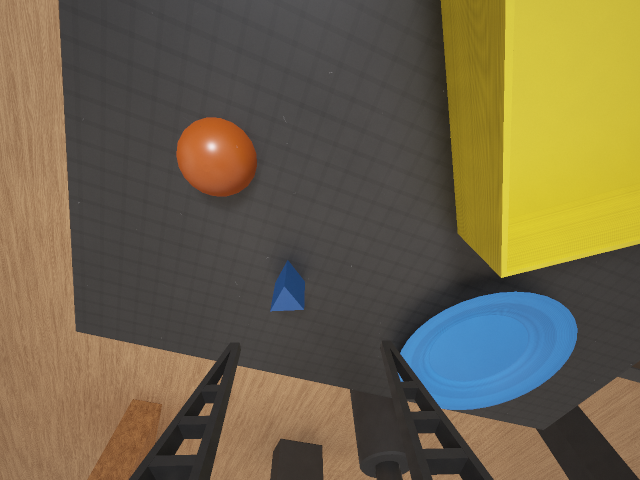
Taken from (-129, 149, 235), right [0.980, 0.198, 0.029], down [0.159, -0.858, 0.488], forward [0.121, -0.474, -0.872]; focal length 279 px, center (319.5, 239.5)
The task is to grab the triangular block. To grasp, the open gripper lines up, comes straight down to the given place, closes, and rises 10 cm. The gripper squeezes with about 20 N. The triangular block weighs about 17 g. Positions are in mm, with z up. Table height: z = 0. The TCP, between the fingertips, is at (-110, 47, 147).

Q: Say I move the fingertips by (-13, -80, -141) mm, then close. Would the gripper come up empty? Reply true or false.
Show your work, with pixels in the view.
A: Open fingertips: (252, 284) and (315, 284)
Their height above the table: 6 mm
Way in: clear.
The fingers overlap it by 36 mm from their tips.
Width at the pads: 30 mm
Once gripped, the pads press on it head-on.
Weight: about 17 g
Center of mass: (287, 287), 9 mm horizontally from the middle of where it's gripped
The pads can hold that.
Answer: false

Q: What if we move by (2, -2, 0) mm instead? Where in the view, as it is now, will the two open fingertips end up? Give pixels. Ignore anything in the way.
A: (244, 349) and (384, 347)

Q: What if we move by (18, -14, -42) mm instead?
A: (283, 308) and (386, 307)
